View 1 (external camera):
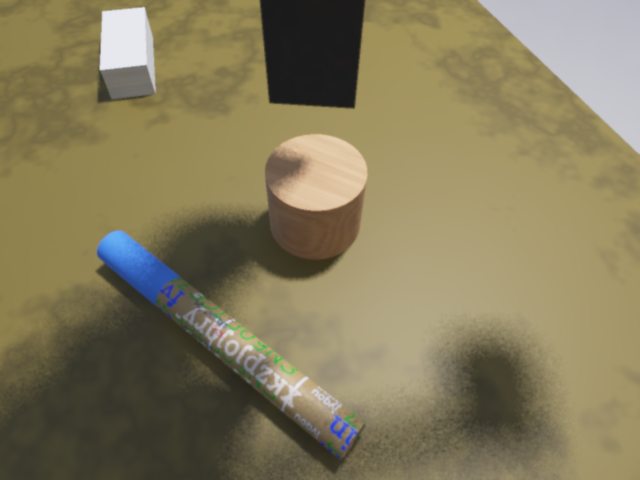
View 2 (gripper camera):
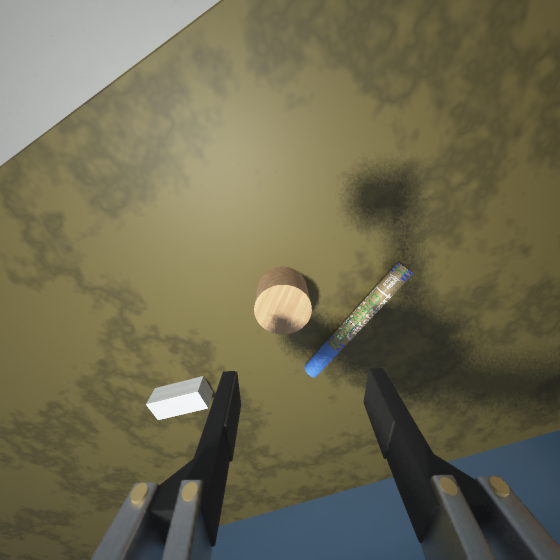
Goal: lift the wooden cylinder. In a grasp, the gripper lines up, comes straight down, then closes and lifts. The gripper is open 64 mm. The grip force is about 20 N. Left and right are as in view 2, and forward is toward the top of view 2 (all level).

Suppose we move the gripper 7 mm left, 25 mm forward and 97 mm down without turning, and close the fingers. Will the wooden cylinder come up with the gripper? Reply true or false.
false

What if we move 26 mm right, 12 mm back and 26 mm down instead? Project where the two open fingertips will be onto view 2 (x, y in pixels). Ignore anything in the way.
(288, 368) and (391, 366)

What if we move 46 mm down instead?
(249, 333) and (343, 331)

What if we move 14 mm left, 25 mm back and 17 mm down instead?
(222, 396) and (327, 394)

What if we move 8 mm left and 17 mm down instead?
(228, 364) and (341, 362)
